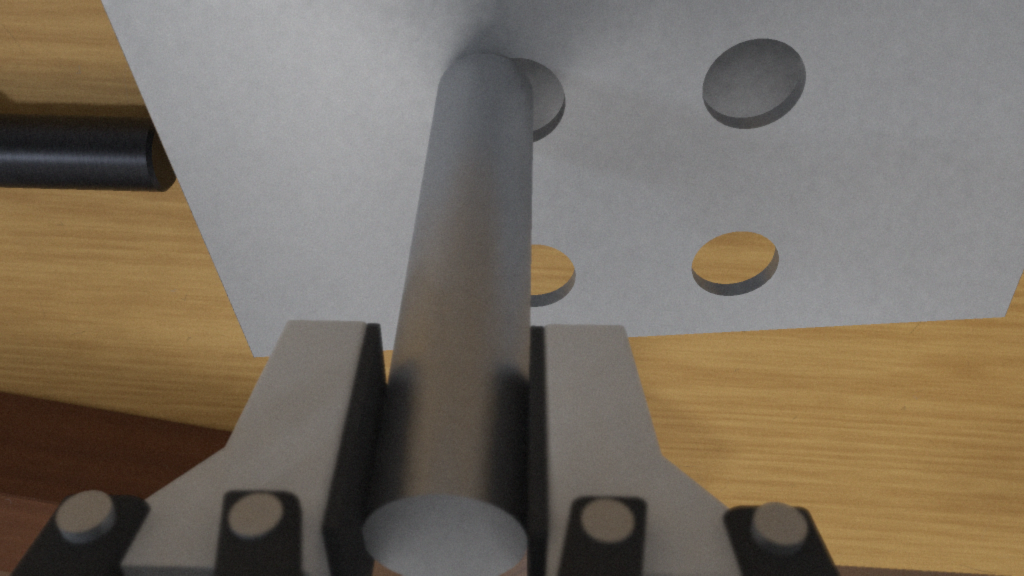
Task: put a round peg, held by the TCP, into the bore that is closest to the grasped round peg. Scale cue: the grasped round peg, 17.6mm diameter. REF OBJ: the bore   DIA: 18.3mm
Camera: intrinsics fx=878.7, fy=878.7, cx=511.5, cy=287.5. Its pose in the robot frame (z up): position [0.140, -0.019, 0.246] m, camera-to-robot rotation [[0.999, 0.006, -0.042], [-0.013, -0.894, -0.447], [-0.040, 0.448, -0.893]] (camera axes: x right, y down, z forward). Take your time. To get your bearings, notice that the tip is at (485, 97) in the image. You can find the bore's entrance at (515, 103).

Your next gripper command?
Shift the round peg 5.6 mm right and 1.0 mm to the far side. Then slide it straight in.
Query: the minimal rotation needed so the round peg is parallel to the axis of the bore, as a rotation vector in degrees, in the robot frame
[0, 1, 0]
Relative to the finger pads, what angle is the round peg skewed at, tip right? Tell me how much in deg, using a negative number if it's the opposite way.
+1
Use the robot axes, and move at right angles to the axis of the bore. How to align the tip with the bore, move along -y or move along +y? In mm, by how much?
1.3 mm -y
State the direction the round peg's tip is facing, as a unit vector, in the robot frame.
[-0.01, 0.28, -0.96]
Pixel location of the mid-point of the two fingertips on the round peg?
(458, 387)
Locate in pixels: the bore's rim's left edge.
(465, 100)
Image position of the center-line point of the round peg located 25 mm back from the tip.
(478, 178)
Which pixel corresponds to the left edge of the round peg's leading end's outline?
(437, 94)
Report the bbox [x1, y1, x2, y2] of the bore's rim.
[465, 57, 565, 145]
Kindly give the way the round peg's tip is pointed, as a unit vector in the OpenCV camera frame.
[0.03, -0.68, 0.73]
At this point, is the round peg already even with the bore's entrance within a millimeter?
Yes
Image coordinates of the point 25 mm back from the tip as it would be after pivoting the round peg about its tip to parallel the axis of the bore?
(479, 177)
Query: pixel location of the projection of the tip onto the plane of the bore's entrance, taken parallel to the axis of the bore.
(485, 96)
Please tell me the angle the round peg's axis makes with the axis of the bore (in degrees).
1
